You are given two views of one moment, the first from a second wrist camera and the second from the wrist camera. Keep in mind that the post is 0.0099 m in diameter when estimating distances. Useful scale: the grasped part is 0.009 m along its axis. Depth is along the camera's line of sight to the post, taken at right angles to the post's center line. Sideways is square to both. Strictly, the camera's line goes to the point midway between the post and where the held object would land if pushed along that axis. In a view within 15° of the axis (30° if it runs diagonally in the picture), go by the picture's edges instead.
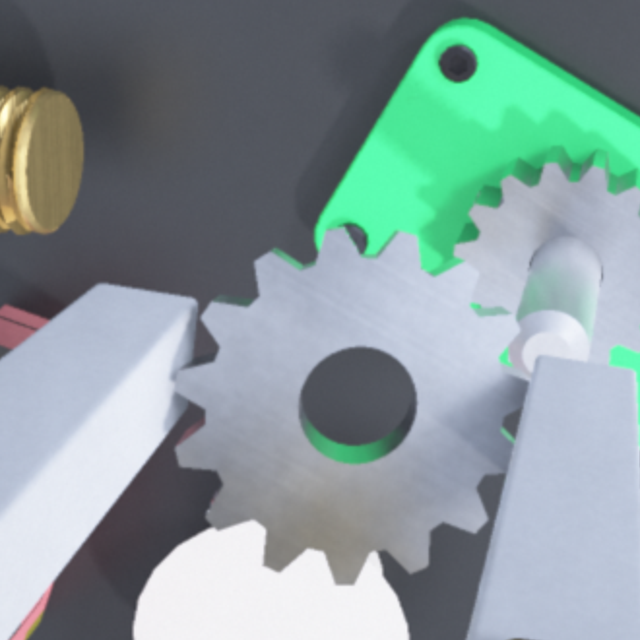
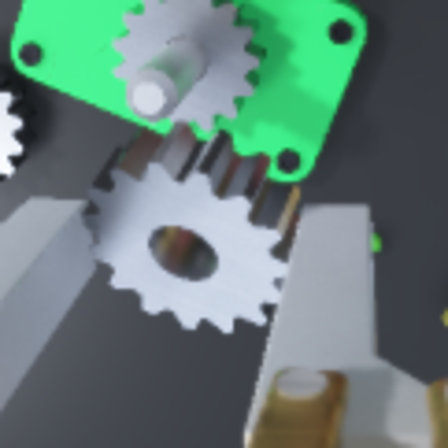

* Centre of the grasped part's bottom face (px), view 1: [357, 390]
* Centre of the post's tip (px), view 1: [547, 355]
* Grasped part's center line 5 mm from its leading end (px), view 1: [357, 398]
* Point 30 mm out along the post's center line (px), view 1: [519, 476]
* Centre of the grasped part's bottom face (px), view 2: [205, 209]
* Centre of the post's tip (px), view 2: [148, 98]
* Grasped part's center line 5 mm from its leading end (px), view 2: [194, 232]
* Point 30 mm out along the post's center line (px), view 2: [98, 152]
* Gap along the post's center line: 32.6 mm
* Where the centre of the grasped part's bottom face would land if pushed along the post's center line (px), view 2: [241, 140]
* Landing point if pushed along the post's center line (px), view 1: [418, 273]

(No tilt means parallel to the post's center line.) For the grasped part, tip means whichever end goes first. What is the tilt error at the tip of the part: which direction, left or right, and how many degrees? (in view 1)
Left, 6.8°

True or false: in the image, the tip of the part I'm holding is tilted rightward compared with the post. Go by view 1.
False

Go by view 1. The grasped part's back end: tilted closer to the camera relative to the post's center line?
Yes

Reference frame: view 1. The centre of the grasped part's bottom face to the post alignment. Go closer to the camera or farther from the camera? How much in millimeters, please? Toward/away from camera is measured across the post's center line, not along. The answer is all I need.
4.5 mm farther

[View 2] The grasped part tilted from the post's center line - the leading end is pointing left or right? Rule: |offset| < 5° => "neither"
Right
